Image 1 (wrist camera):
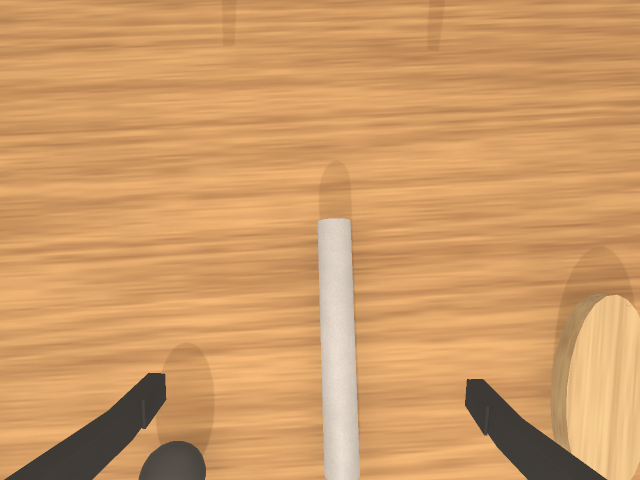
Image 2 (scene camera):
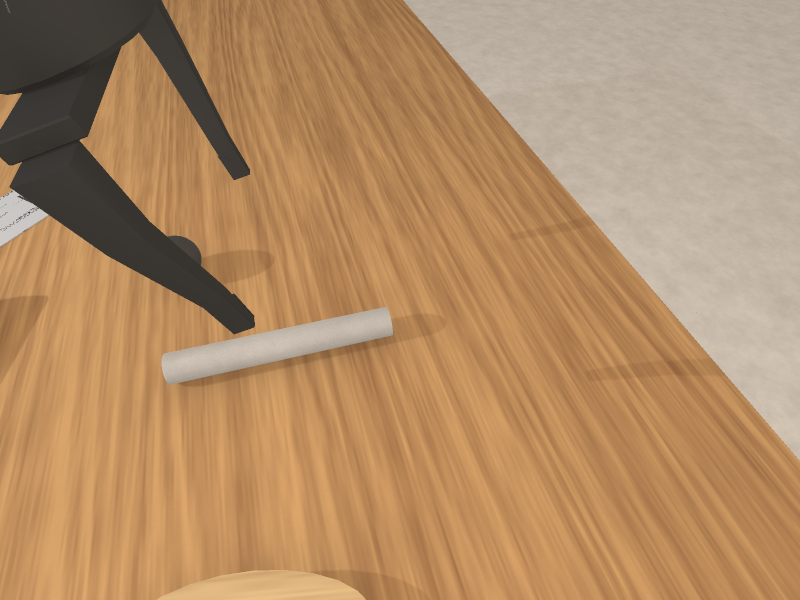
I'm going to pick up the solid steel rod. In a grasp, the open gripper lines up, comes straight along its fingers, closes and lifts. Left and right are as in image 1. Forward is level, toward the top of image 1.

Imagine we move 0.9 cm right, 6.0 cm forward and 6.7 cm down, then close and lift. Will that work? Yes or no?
No
